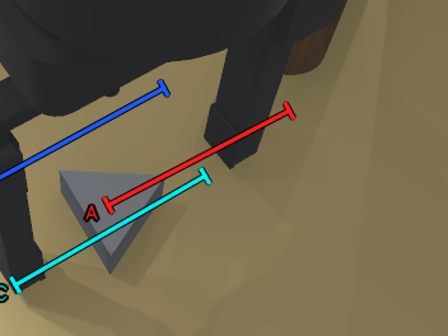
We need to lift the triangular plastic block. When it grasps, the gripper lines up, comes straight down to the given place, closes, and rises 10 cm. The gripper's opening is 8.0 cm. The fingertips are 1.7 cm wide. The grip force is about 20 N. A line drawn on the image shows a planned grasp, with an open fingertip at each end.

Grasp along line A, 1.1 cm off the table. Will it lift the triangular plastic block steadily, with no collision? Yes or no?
No
